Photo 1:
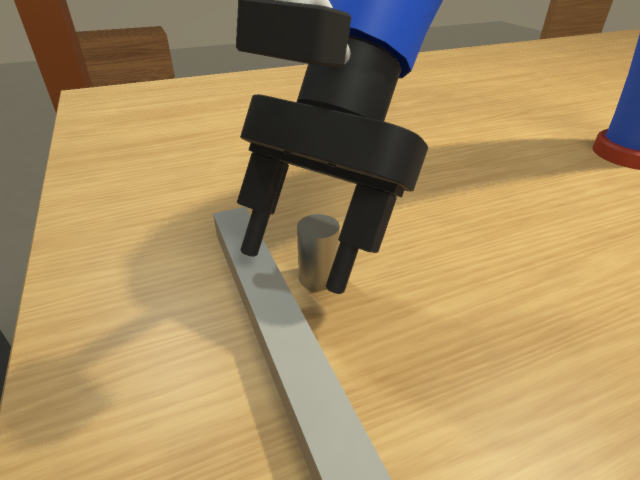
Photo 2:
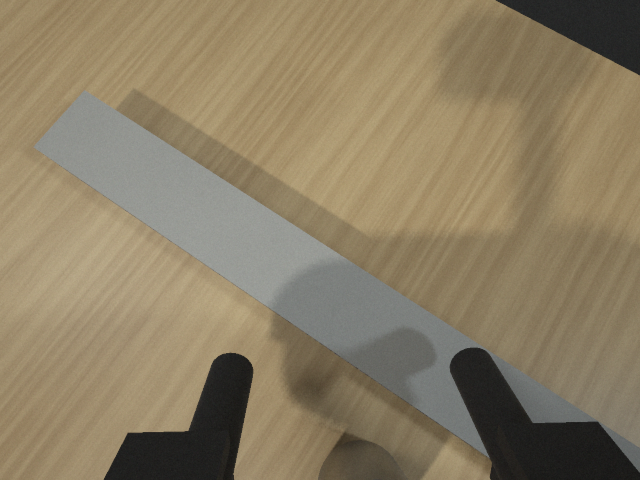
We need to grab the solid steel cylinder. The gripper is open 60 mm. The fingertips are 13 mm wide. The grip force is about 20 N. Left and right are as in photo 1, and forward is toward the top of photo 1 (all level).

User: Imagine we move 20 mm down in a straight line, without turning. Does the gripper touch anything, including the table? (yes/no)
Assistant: yes
